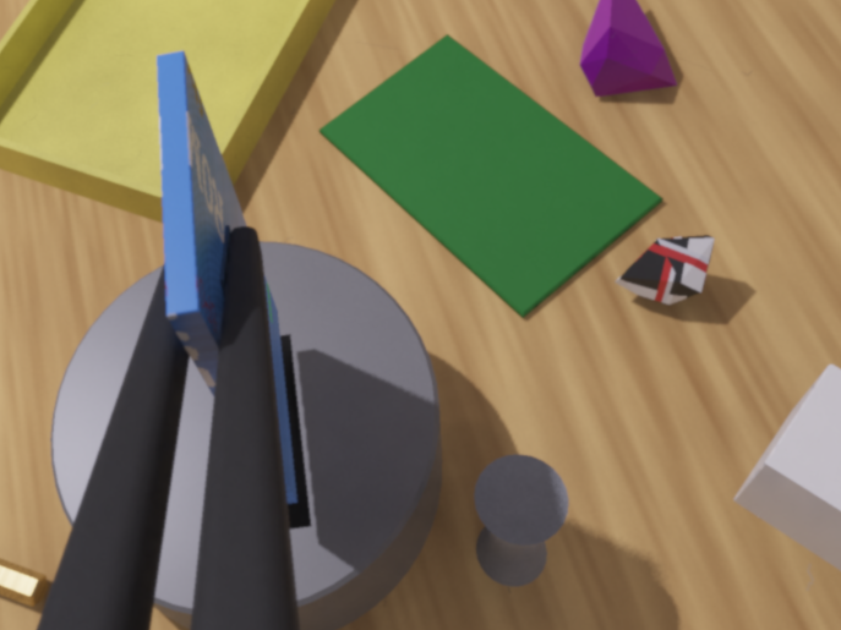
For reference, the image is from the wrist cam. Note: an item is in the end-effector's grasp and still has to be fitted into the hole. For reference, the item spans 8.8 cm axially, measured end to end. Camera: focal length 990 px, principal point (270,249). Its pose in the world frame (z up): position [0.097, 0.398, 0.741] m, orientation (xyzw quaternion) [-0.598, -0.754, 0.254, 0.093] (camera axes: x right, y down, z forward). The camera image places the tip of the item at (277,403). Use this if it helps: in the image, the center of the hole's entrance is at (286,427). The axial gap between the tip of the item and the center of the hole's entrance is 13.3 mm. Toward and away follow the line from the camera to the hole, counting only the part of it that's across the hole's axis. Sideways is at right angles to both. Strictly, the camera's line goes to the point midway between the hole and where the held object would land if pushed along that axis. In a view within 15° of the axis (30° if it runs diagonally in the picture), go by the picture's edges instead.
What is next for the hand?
It's lined up and straight, so push it straight in.

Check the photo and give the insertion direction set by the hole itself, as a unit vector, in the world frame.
[0.00, 0.00, -1.00]

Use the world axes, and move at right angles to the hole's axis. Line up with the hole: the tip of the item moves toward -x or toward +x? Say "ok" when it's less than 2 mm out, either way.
ok
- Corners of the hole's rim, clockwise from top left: (264,338), (290,334), (311,526), (282,530)
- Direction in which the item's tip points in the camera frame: [0.16, 0.49, 0.86]
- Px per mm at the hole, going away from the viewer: 4.2
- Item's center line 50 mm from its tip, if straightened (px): (230,297)
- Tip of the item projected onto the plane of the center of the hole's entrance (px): (286,424)
